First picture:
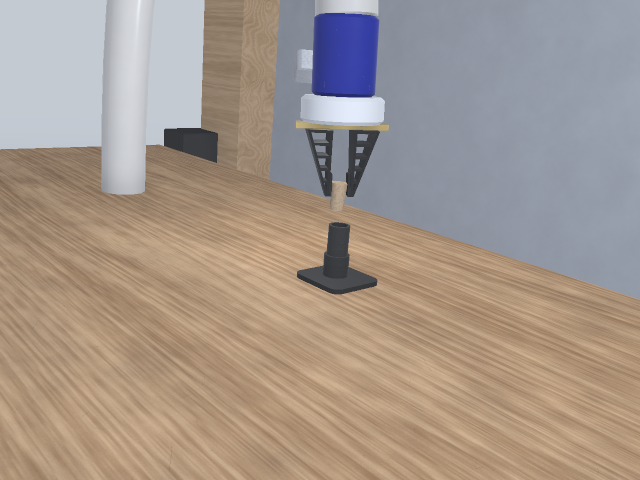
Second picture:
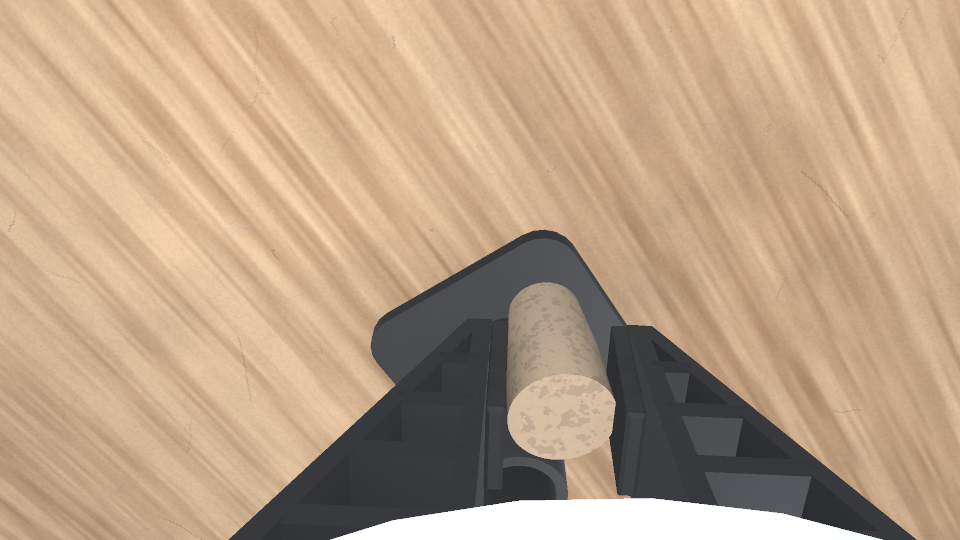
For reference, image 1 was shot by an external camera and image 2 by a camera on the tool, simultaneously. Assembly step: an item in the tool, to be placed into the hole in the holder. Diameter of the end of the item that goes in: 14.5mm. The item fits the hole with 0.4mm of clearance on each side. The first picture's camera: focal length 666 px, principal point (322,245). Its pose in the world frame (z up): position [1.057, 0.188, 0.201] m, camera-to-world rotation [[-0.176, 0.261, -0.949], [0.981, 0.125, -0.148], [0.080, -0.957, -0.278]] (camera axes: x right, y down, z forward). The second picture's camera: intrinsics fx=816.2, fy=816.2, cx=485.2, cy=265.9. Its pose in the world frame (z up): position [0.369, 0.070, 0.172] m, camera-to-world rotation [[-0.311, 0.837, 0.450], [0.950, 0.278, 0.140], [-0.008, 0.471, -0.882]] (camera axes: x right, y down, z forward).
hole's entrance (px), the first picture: (339,224)
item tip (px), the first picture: (336,209)
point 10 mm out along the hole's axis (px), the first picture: (340,214)
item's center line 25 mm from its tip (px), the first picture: (339,184)
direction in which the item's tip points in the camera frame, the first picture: [-0.12, 0.95, 0.30]
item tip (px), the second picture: (544,312)
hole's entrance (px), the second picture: (518,495)
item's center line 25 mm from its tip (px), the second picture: (561,410)
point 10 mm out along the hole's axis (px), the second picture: (519,534)
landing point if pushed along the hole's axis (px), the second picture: (543,301)
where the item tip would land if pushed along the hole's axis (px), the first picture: (335,213)

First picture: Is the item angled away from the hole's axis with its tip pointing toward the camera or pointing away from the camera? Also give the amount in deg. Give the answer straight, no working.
away, 1°

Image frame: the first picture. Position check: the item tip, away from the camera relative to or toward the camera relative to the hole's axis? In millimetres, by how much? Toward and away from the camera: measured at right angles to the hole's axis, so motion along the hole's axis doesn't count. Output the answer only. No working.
away, 44.1 mm

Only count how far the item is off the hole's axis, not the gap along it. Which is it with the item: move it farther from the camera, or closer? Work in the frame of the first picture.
Move it closer to the camera, 44.1 mm.
